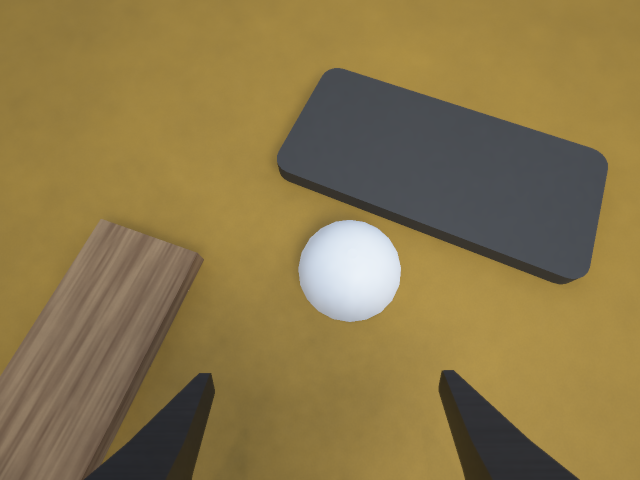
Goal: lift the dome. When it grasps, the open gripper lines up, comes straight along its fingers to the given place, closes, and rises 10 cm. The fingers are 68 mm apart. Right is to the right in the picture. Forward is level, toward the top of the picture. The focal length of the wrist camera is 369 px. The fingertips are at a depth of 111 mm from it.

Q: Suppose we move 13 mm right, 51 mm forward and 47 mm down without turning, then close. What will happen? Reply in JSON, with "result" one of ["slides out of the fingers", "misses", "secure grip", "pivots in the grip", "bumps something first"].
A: {"result": "secure grip"}

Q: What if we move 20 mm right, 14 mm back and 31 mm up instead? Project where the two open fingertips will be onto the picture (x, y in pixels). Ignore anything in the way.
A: (258, 449) and (586, 447)

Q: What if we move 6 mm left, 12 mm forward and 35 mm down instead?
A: (226, 350) and (396, 348)

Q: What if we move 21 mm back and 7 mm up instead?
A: (196, 466) and (457, 464)
